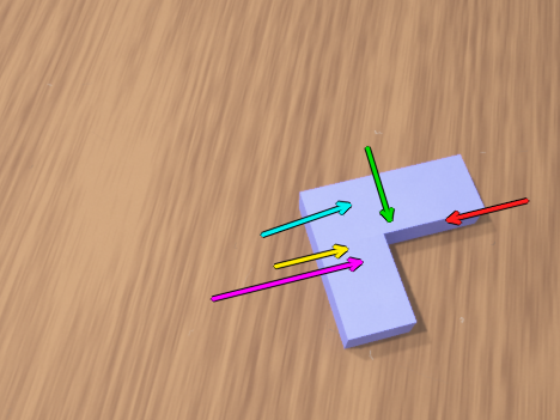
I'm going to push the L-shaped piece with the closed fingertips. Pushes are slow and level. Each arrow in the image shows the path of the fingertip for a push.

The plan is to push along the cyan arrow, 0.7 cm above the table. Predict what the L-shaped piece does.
It slides, and turns clockwise by about 20° (seen from above).
